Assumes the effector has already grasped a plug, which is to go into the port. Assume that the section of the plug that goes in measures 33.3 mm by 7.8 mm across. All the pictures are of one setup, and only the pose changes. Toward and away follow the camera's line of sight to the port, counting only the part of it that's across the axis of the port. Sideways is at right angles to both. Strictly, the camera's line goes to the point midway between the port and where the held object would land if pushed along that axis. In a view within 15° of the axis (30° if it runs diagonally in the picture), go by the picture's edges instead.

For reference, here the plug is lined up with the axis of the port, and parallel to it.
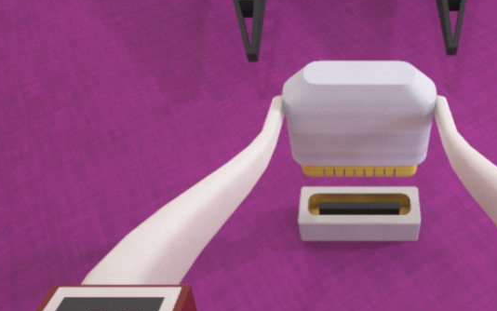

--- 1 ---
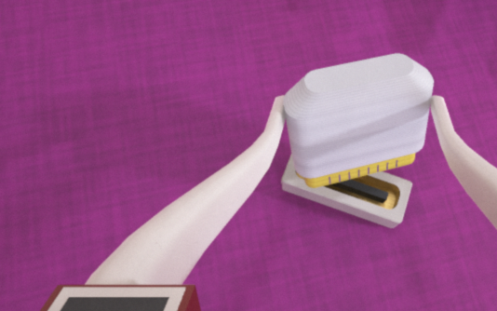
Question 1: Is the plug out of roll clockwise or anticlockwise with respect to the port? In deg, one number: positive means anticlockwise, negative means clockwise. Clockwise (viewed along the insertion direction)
33
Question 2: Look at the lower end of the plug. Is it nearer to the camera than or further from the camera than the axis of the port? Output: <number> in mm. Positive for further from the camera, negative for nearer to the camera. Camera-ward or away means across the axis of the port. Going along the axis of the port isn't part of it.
3.1
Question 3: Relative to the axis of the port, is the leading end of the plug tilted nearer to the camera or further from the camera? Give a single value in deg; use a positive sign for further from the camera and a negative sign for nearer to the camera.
-15
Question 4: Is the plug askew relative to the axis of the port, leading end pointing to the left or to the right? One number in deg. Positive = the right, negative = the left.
16

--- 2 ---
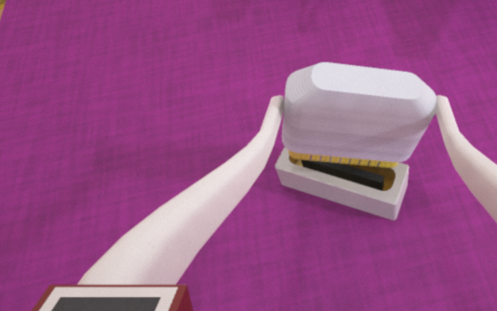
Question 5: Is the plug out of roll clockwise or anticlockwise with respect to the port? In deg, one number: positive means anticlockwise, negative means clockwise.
19
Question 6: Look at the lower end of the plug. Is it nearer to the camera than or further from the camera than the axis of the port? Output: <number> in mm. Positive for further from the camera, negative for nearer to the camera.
2.0
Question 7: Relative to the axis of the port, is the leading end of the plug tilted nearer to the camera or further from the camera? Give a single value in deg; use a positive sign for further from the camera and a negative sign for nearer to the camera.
6
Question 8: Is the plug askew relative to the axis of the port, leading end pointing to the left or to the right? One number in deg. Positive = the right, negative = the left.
-12

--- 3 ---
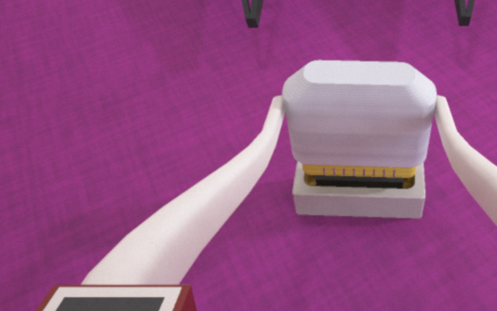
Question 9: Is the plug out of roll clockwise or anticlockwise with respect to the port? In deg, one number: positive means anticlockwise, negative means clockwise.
0
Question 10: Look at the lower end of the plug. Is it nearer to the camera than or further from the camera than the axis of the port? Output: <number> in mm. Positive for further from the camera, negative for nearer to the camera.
0.0
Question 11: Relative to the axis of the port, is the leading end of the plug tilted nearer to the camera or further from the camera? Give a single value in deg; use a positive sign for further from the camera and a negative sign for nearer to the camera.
0
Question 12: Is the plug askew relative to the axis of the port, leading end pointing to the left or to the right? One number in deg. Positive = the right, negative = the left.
0

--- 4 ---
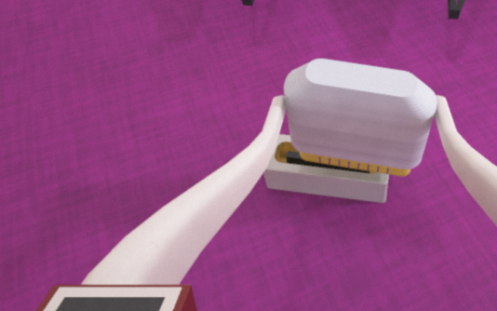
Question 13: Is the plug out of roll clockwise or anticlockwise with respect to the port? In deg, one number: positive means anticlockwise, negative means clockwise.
-1
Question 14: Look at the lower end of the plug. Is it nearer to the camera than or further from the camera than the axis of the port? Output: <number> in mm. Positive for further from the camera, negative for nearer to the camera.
-4.8
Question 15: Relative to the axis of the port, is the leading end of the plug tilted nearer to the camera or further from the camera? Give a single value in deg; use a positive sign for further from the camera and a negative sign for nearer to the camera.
4
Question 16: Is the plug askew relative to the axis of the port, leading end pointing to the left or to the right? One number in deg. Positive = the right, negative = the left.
-1

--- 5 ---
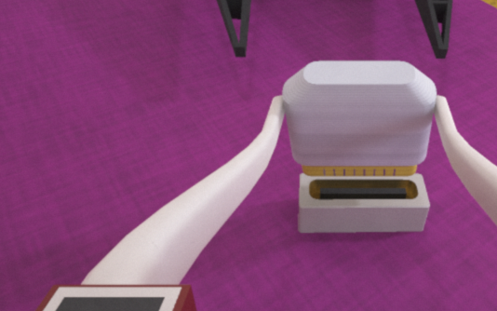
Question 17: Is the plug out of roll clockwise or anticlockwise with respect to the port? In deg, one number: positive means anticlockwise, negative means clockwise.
-5
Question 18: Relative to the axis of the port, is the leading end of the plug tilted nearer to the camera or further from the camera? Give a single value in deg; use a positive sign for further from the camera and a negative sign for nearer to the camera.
10
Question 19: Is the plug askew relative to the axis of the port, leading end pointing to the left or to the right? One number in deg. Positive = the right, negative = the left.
5

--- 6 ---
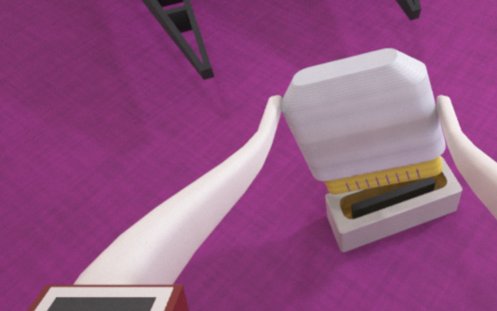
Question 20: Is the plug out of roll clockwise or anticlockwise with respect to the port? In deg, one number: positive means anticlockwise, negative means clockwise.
-22
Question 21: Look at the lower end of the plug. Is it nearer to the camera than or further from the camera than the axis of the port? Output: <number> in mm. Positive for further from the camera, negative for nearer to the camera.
-0.7
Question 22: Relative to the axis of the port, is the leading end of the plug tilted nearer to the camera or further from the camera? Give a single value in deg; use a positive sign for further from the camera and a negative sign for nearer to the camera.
-10
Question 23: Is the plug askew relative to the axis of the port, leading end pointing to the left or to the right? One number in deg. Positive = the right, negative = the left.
18
